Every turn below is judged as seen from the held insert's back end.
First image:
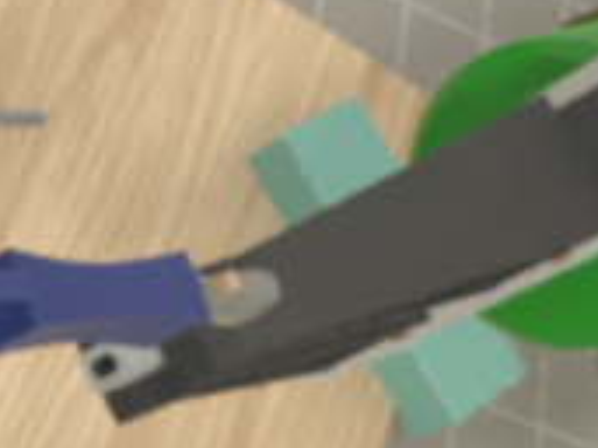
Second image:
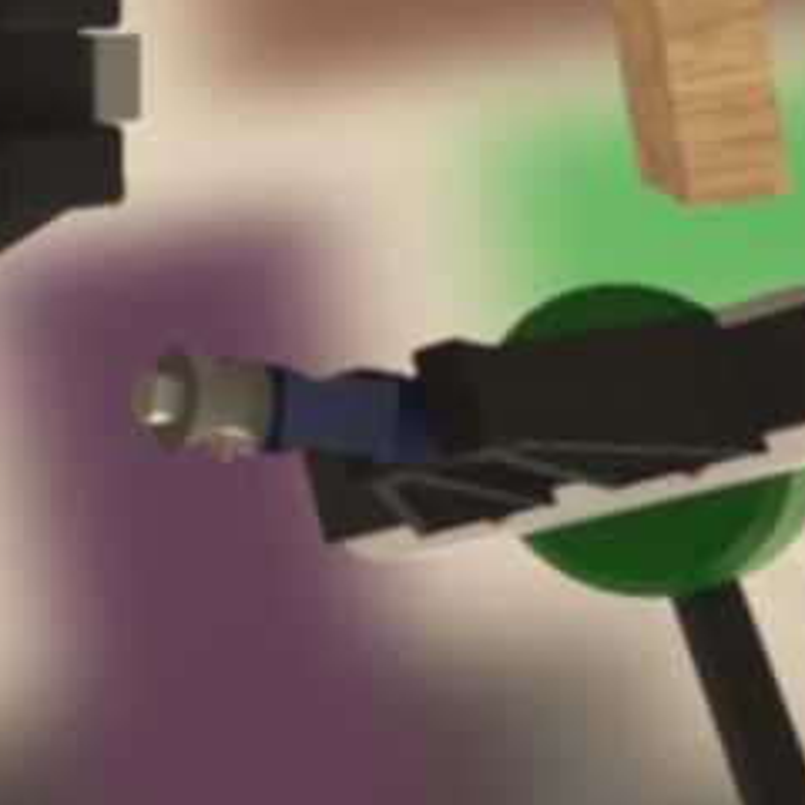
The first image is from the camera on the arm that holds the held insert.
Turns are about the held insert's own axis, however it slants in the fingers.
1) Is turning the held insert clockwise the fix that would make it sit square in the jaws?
Yes
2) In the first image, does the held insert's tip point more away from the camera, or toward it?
Away
